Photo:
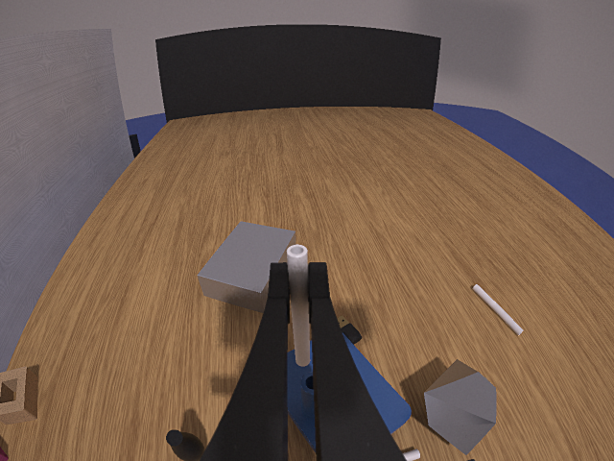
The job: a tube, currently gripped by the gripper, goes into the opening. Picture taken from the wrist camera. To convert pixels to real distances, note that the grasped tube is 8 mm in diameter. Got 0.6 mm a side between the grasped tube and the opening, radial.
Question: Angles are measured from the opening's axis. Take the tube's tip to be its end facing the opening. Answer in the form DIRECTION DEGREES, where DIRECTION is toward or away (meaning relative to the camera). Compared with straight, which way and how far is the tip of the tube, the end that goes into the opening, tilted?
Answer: toward 4
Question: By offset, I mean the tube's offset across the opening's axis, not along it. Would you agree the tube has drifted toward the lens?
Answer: No
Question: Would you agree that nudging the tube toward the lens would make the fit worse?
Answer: No
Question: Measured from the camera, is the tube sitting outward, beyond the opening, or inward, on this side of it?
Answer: Outward
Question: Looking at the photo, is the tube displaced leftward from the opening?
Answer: Yes
